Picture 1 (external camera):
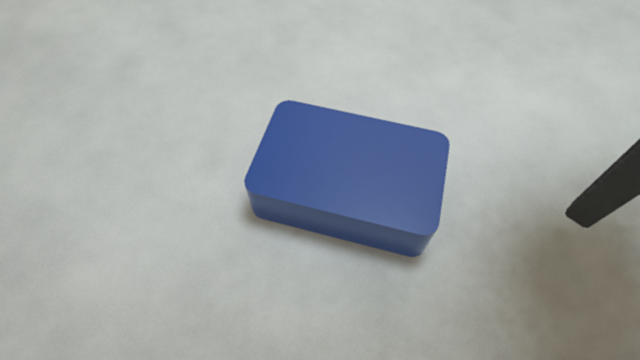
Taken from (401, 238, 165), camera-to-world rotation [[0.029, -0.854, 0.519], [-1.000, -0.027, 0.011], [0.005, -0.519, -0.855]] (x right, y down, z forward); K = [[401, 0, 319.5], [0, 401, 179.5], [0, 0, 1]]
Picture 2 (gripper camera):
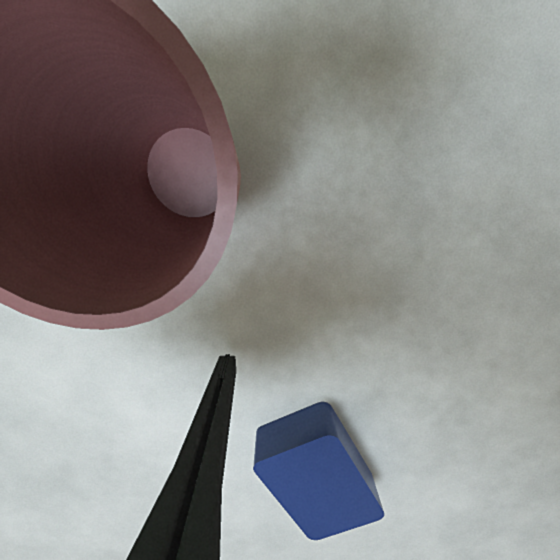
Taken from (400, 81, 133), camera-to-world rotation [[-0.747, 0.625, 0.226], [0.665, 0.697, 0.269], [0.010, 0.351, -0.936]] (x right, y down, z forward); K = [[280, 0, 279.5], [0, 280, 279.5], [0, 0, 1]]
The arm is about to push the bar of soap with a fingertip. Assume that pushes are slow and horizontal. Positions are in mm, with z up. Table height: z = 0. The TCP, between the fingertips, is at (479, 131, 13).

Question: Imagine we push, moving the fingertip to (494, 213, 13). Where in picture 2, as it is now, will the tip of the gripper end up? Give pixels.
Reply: (307, 460)

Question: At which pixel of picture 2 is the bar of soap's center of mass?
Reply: (319, 472)

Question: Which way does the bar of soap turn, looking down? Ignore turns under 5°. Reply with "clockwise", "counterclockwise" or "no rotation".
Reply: no rotation

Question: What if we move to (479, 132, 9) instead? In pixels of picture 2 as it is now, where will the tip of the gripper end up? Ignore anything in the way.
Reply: (230, 358)
